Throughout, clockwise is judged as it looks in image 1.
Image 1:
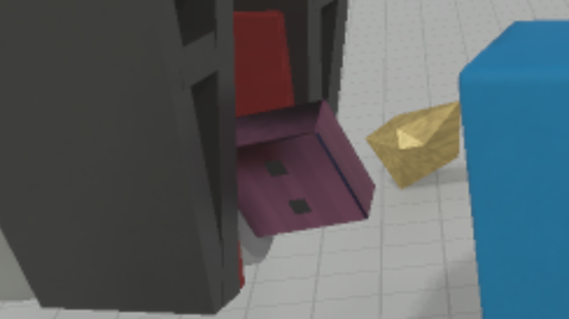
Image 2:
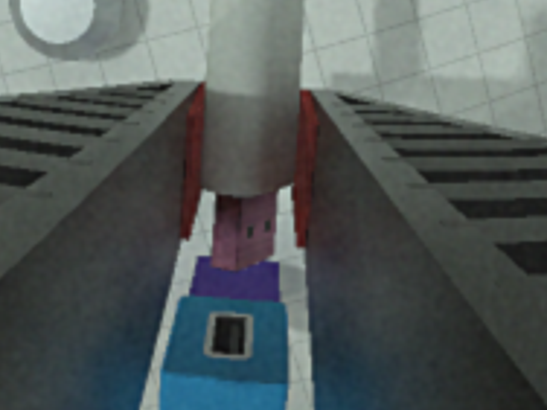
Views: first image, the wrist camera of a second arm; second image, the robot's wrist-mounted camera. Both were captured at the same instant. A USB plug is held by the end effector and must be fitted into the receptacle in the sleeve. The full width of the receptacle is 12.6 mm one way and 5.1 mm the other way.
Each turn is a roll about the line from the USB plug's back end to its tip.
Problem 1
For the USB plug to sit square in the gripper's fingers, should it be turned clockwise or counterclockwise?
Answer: Clockwise
